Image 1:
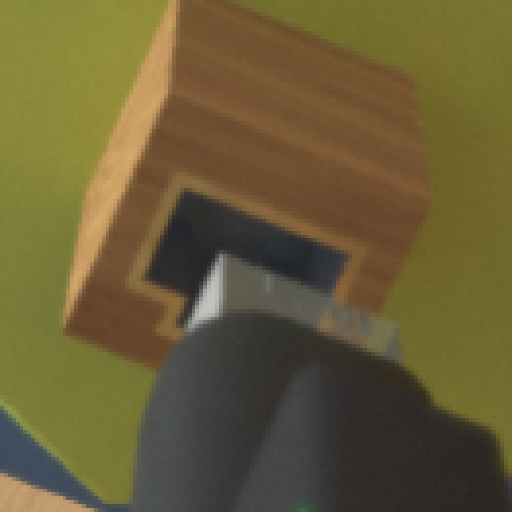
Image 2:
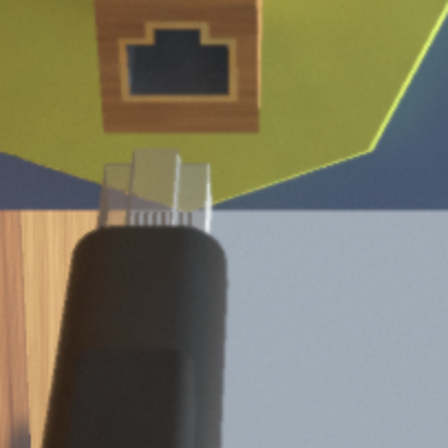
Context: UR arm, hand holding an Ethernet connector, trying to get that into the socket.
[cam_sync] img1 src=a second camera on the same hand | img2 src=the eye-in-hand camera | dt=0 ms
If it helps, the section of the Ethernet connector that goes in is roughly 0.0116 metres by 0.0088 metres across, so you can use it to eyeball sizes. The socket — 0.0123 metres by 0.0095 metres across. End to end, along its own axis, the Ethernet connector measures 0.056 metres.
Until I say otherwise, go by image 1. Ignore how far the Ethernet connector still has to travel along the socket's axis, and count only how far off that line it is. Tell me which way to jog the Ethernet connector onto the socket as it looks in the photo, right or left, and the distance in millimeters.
Left, 2.7 millimeters

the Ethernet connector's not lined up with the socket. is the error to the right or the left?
to the right

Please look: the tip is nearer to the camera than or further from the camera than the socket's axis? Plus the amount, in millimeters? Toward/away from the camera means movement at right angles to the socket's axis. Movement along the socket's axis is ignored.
2.7 mm nearer

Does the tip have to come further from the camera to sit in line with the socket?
yes

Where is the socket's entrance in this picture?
x=246, y=267

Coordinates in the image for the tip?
x=288, y=333

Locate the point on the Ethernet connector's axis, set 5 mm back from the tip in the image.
x=288, y=364

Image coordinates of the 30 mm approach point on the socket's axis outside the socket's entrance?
x=242, y=448

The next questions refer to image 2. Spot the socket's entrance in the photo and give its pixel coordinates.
x=178, y=70

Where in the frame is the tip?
x=158, y=186

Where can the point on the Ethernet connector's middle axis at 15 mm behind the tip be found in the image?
x=150, y=269

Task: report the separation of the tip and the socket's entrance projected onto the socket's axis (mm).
18.8

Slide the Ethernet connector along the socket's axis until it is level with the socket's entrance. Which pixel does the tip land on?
x=167, y=94

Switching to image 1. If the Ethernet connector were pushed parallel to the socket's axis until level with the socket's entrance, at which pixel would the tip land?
x=286, y=229
